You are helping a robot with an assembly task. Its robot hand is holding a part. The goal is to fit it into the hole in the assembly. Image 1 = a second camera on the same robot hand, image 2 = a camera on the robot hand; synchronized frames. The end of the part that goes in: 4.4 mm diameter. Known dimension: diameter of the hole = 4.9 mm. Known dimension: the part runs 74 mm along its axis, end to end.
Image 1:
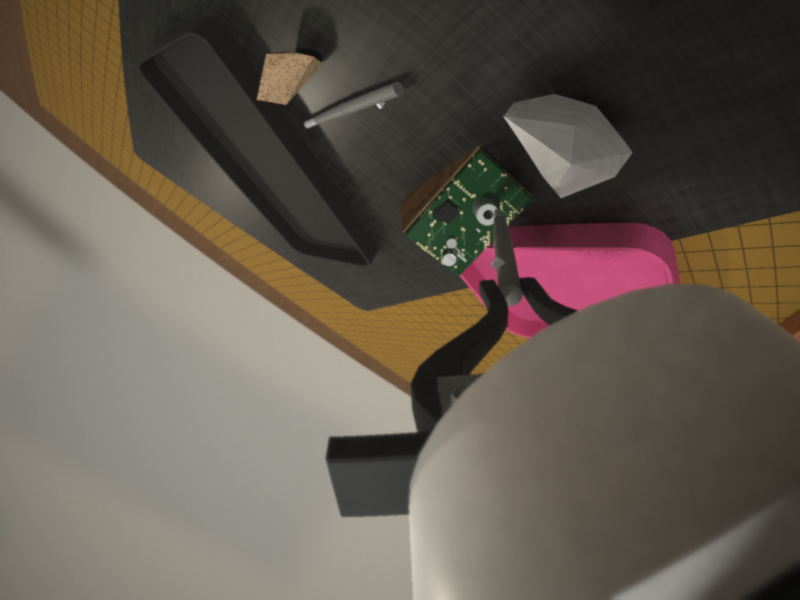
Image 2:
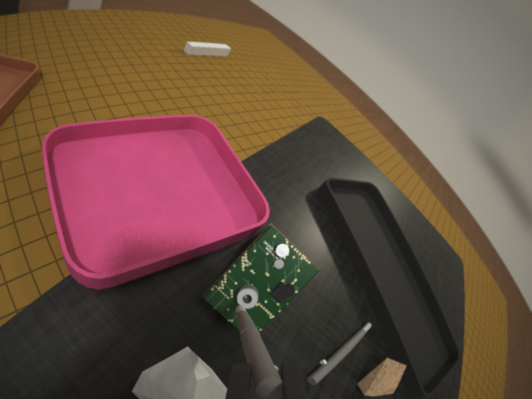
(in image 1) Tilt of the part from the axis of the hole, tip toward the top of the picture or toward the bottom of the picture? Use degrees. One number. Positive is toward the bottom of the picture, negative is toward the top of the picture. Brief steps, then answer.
Tip at (498, 213)
50 mm back along its center line: (505, 261)
If it were straight, that would be at (531, 260)
The difference has a component of 1.4 px toward the bottom of the picture
At about 2.64 px/mm, that's 1.4 / 2.64 = 0.5 mm
Its back end leans asin(0.5 / 50) = 1° that way, so its tip points toward the top of the picture
Answer: -1
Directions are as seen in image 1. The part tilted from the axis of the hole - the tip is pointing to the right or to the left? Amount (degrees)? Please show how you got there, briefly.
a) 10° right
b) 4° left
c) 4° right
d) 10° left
Tip at (498, 213)
50 mm back along its center line: (505, 261)
If it were straight, that would be at (531, 260)
The difference has a component of 24.6 px to the left
At about 2.73 px/mm, that's 24.6 / 2.73 = 9.0 mm
Its back end leans asin(9.0 / 50) = 10° that way, so its tip points to the right
Answer: a
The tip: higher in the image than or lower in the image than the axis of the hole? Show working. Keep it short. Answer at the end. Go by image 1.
Tip at (498, 213), hole at (488, 214)
Gap along the axis ≈ 7.8 mm
Pushed straight in, it lands at (494, 207)
Its miss has a component of 7.4 px toward the top of the picture
Scale that way ≈ 2.02 px/mm
Offset = 7.4 / 2.02 = 3.7 mm
Answer: Higher
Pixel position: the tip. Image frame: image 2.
(240, 309)
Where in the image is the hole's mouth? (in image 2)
(247, 299)
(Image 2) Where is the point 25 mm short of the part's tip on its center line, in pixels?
(246, 326)
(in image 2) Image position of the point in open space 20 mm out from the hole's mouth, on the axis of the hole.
(244, 309)
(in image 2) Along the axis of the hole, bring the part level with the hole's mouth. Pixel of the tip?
(241, 305)
